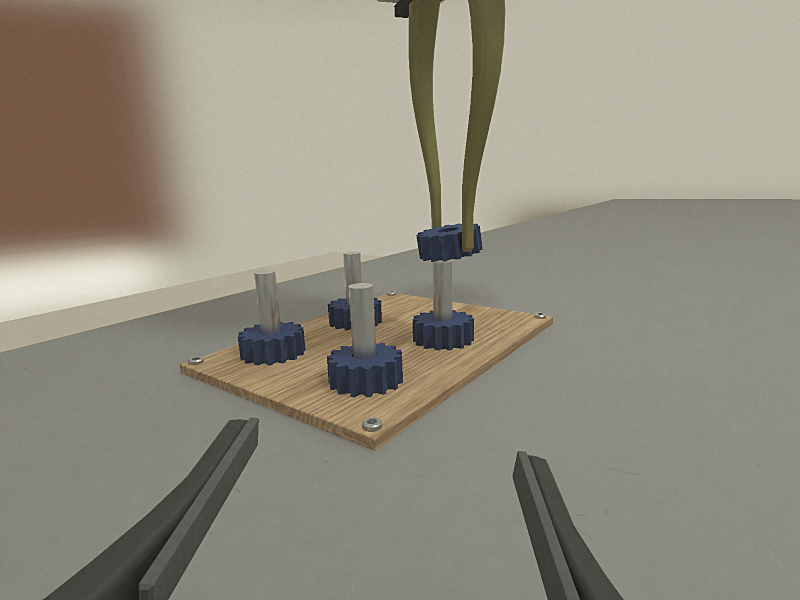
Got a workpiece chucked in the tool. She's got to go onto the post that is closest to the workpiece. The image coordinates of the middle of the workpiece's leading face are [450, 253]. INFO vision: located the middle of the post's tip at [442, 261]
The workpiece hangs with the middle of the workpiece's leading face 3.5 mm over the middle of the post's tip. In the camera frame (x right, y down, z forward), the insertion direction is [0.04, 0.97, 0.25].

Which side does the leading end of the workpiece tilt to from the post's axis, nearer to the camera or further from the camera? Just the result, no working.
Further
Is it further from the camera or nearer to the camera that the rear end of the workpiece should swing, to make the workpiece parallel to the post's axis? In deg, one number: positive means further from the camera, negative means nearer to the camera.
3
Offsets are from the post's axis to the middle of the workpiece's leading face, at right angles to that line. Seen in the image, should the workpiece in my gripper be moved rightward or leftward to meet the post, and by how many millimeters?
Leftward, 4.3 mm
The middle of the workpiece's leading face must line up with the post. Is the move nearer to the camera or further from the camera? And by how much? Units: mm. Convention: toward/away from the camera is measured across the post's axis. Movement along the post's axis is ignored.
Unclear from this view: somewhere between 12.0 mm nearer and 0.0 mm. A closer look or another angle would help.
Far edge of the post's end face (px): [442, 259]
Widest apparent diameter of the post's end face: 20 px
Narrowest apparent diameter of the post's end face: 3 px
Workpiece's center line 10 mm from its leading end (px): [448, 233]
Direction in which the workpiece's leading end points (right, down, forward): [0.16, 0.94, 0.29]
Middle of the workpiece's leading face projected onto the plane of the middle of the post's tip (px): [451, 260]
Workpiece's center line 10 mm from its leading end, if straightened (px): [450, 233]
